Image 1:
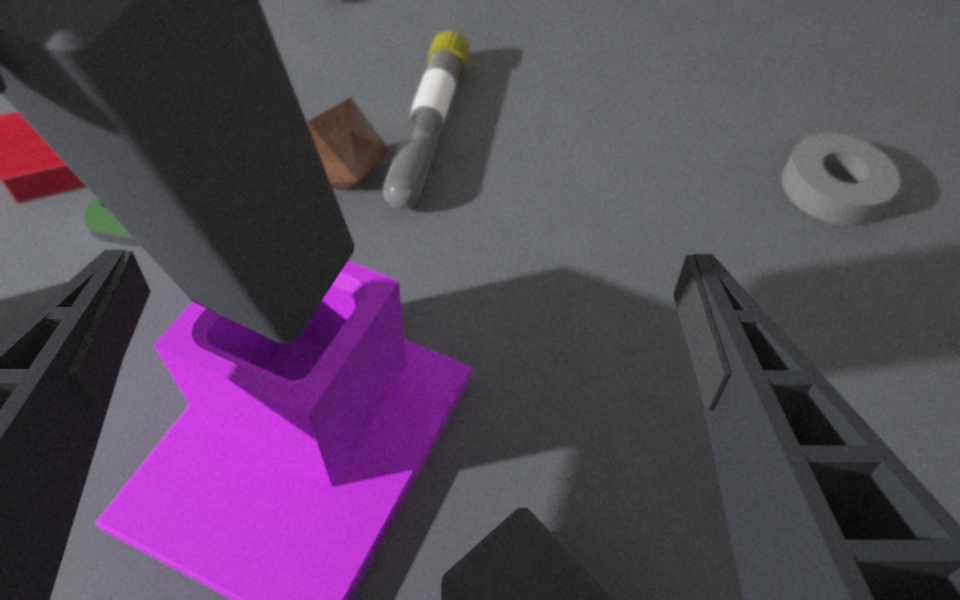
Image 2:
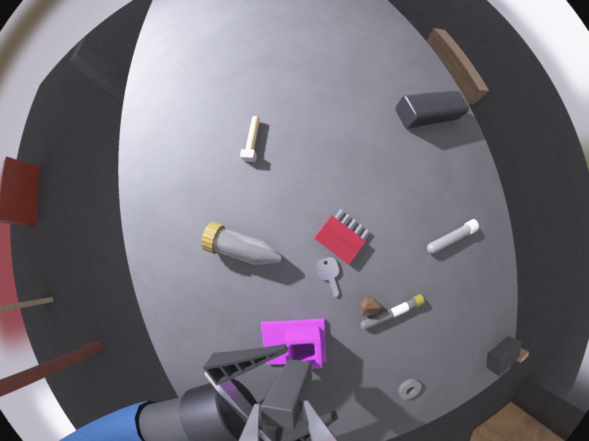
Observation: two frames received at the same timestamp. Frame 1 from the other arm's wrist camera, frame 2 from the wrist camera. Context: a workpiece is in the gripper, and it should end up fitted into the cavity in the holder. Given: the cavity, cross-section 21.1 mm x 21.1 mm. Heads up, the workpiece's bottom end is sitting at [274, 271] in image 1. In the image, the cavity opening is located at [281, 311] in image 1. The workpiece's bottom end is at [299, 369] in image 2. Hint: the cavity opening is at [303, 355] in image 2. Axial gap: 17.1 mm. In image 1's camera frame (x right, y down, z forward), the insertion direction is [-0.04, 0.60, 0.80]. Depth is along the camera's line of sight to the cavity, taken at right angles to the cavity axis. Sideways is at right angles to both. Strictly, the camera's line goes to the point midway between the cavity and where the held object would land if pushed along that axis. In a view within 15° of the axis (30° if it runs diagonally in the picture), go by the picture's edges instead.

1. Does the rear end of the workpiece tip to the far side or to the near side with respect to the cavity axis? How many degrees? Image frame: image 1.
Near side, 8°
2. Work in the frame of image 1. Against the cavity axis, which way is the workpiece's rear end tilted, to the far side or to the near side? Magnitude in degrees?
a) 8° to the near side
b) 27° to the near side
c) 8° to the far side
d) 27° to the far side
a
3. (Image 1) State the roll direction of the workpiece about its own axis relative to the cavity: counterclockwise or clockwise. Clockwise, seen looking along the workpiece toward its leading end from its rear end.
Clockwise
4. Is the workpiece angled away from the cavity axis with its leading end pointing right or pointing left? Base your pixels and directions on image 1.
Right
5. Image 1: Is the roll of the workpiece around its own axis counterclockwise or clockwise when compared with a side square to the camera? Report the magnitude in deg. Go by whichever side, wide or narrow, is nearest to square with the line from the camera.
Counterclockwise, 29°
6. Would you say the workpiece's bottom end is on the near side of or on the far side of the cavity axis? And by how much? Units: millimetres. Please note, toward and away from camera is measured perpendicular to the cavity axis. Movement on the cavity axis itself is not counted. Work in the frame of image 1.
Near side, 5.0 mm
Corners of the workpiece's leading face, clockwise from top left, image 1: [258, 206], [353, 247], [290, 343], [192, 296]
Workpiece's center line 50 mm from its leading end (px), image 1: [114, 19]
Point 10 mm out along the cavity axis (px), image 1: [270, 277]
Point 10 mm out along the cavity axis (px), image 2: [303, 361]
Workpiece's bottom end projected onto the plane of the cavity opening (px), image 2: [300, 359]
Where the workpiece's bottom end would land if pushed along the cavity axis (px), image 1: [292, 331]
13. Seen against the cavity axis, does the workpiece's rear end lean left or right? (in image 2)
Left
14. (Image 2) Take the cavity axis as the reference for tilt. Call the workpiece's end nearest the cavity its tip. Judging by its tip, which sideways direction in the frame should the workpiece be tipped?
Left
